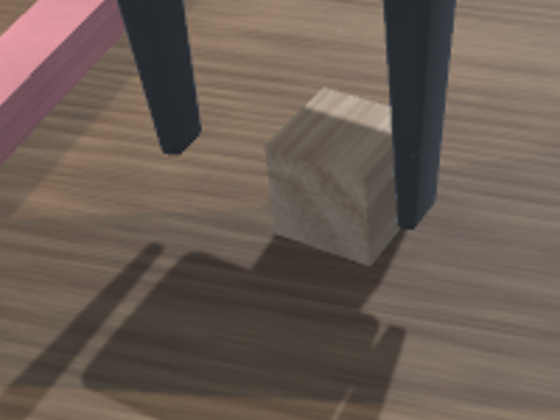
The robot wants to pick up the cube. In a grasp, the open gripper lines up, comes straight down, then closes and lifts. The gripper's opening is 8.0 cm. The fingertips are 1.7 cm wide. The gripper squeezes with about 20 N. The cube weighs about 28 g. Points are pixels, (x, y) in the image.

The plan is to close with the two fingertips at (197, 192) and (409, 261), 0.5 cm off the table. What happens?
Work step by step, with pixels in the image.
Way in: clear.
The fingers overlap it by 3.1 cm from their tips.
Width at the pads: 3.6 cm
Once gripped, the pads press on it head-on.
Weight: about 28 g
Center of mass: (346, 175), 1.5 cm horizontally from the middle of where it's gripped
The pads can hold that.
Answer: It's held firmly, and lifts cleanly.
